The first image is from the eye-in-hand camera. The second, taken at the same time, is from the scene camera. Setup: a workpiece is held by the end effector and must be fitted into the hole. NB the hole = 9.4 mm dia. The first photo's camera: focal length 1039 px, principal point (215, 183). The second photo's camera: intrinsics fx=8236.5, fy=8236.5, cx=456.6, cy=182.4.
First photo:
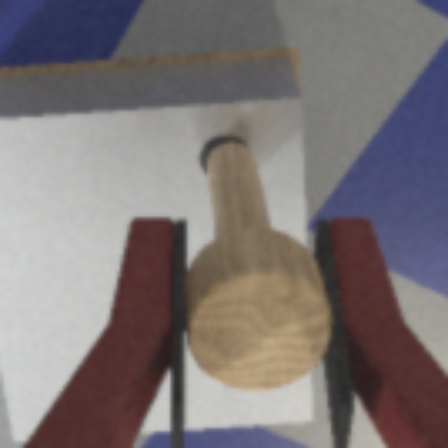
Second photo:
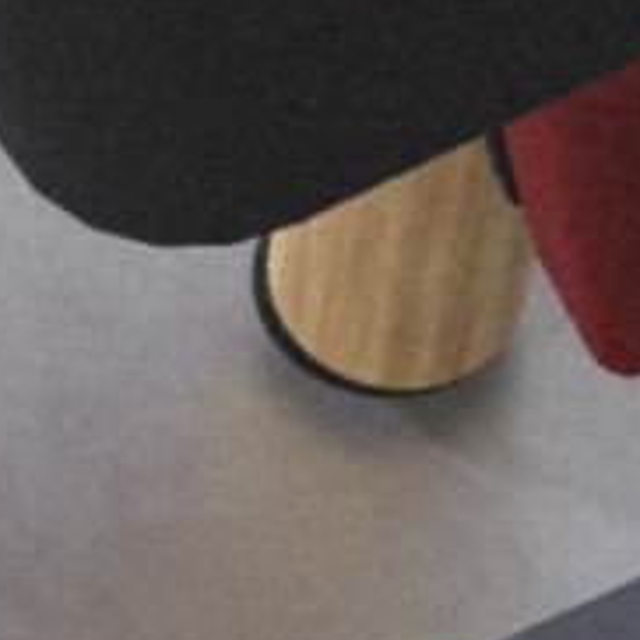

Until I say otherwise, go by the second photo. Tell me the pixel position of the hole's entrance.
(384, 282)

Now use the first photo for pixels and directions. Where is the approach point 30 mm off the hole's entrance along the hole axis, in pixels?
(230, 235)

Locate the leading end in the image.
(231, 165)

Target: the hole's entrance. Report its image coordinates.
(225, 158)

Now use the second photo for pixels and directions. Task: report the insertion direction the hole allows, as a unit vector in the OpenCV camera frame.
[-0.11, 0.52, 0.85]

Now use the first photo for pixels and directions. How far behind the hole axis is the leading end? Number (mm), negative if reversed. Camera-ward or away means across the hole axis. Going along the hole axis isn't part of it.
0.4

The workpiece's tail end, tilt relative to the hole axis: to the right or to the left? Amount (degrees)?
2.3° right

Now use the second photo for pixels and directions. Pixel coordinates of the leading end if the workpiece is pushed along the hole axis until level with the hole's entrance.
(391, 310)

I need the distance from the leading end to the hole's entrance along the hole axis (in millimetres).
2.6

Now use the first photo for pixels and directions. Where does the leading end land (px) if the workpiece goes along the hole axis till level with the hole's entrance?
(231, 160)

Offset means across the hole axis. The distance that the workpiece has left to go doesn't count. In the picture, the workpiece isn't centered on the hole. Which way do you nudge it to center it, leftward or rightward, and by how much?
Leftward, 1.1 mm

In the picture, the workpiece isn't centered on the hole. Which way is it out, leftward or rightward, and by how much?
Rightward, 1.1 mm

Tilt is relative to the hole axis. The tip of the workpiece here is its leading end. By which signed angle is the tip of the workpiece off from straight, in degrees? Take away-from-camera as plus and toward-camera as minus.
-1.9°

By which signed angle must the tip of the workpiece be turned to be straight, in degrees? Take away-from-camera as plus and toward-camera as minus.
+1.9°

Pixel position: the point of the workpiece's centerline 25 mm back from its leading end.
(243, 234)

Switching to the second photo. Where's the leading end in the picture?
(398, 272)

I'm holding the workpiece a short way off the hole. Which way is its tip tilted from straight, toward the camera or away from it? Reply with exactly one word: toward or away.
away

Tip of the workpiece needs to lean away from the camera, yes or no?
No
